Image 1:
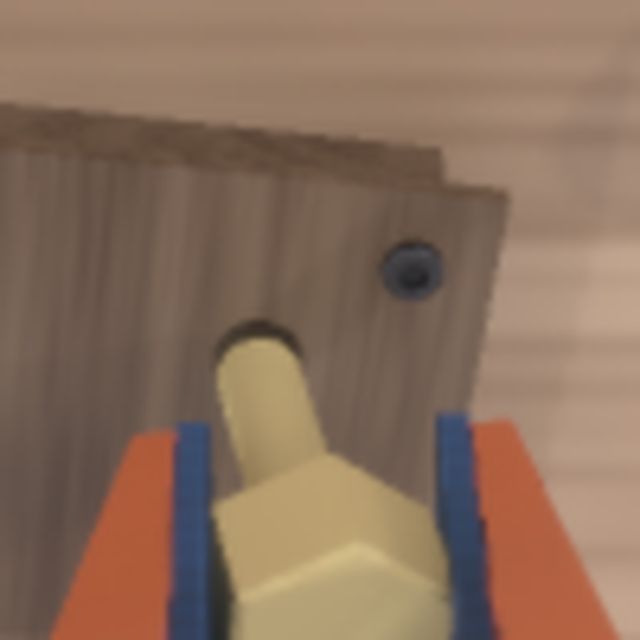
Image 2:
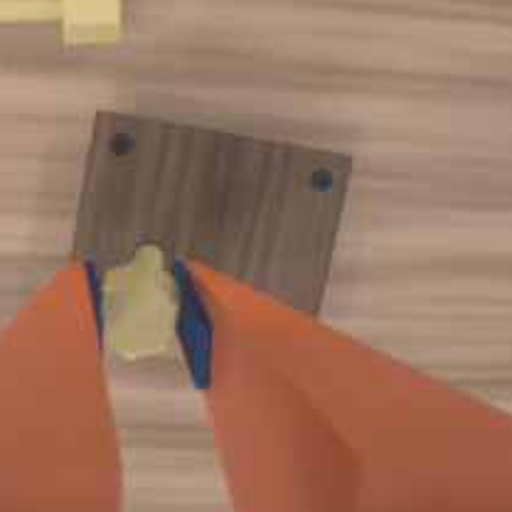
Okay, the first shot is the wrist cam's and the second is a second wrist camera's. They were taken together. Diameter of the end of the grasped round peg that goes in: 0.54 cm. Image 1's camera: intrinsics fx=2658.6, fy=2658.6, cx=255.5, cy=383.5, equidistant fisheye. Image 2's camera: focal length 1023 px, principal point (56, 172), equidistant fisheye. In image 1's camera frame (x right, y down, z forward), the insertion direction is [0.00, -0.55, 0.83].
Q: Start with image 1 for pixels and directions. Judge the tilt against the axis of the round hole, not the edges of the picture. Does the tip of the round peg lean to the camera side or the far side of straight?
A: It leans to the far side, by 5°.
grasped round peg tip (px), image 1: (257, 375)
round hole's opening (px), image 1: (258, 358)
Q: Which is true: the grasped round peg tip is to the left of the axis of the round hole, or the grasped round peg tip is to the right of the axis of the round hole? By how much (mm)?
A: 0.1 mm left
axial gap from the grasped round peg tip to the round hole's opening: 1.8 mm
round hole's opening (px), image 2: (147, 256)
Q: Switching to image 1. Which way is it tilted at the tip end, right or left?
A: left
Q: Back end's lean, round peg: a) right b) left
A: a
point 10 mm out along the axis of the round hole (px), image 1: (258, 445)
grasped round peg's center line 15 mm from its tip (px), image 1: (293, 493)
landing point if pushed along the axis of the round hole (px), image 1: (257, 361)
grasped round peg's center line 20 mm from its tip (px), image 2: (141, 293)
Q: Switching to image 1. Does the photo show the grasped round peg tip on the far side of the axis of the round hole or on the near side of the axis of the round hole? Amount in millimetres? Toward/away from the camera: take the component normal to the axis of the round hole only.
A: 0.2 mm to the far side
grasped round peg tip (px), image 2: (148, 258)
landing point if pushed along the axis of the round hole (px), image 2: (148, 255)
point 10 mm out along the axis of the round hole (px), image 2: (152, 269)
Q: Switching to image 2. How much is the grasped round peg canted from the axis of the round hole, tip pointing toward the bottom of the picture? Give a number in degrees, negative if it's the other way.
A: -4
